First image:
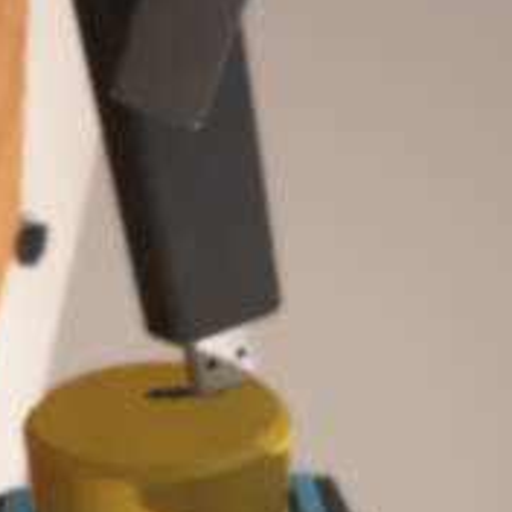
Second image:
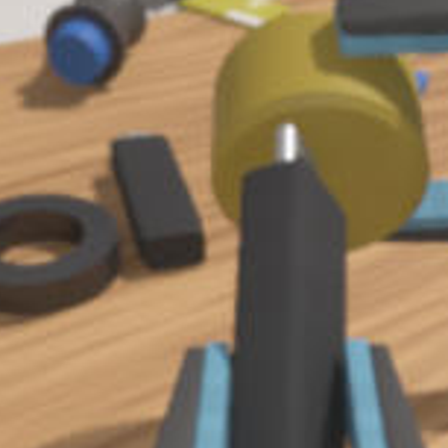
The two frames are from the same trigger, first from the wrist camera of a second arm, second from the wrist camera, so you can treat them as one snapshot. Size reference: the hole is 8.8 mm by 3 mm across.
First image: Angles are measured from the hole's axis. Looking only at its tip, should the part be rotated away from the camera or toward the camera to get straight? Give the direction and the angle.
Away from the camera, 2.2°
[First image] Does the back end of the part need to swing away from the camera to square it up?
No
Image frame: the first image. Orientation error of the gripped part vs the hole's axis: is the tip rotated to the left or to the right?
right
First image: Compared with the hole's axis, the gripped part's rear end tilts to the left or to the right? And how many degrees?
left, 9.4 degrees
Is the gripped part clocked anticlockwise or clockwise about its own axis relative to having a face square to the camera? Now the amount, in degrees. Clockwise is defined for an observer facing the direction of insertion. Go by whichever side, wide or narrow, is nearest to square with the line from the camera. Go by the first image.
anticlockwise, 28.0 degrees
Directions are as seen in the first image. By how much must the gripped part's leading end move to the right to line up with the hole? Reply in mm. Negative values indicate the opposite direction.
-4
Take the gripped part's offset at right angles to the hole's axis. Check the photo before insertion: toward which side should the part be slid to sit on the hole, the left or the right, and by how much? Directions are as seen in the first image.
The left, 4 mm
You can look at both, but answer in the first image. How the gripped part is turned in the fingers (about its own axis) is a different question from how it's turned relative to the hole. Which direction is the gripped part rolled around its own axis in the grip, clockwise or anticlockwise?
anticlockwise
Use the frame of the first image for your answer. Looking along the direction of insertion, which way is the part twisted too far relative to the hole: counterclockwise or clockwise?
counterclockwise
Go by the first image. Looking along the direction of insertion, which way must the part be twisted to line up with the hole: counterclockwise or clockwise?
clockwise
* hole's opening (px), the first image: (184, 393)
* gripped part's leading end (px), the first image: (225, 385)
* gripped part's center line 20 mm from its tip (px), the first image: (190, 192)
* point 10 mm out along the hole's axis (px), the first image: (181, 302)
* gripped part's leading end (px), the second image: (297, 146)
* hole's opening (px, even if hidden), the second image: (296, 170)
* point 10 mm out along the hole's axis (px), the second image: (299, 230)
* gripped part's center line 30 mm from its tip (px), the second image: (291, 376)
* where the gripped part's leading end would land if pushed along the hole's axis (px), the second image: (297, 142)
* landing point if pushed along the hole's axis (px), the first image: (225, 391)
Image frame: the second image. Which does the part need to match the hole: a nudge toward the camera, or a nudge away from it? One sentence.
It needs a nudge away from the camera.
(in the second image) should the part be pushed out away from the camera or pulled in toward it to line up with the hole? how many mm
pushed out away from the camera, 4 mm
